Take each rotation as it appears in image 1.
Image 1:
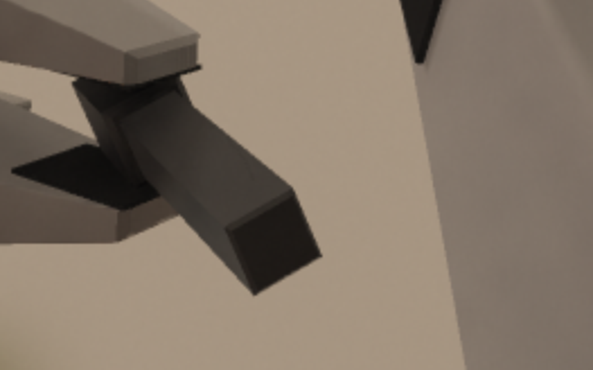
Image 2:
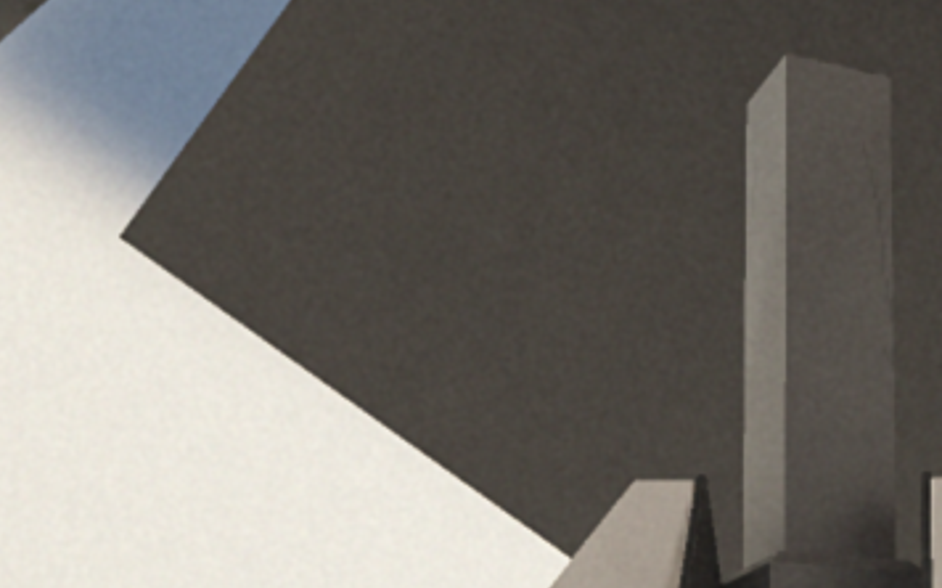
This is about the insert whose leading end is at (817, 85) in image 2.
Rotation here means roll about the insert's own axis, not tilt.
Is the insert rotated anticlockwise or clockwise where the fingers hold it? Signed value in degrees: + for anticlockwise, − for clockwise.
27

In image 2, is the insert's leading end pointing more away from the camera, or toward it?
Away
